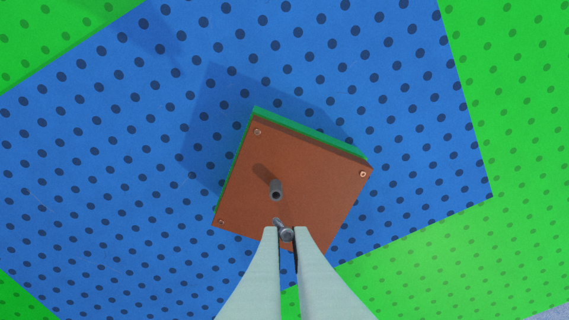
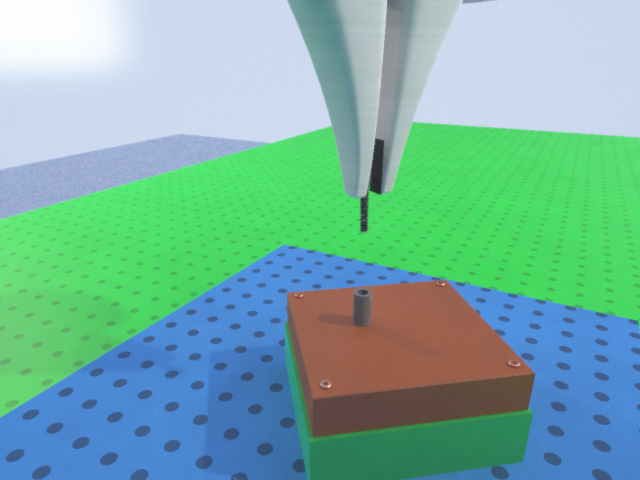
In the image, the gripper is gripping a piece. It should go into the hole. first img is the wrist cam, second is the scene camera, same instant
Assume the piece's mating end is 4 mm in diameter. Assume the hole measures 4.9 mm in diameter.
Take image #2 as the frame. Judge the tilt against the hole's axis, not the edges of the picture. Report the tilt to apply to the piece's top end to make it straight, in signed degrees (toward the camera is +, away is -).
+21°
